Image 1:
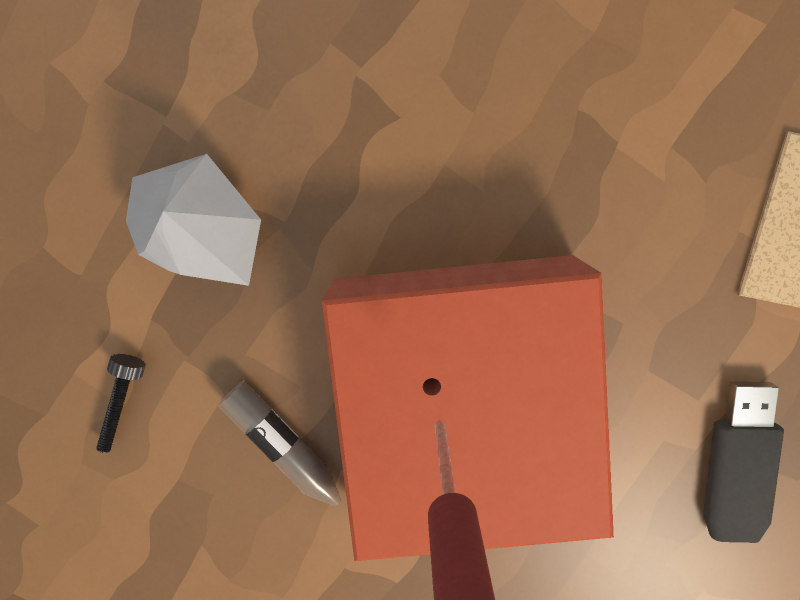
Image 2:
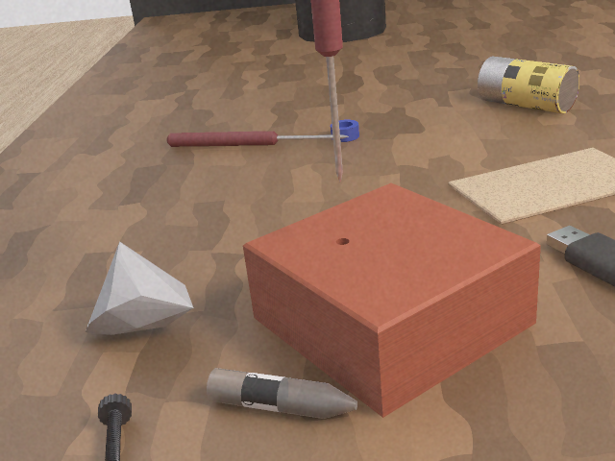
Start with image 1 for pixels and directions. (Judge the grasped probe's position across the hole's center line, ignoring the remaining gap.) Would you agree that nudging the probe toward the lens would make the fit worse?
No
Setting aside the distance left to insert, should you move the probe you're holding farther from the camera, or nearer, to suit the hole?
Nearer
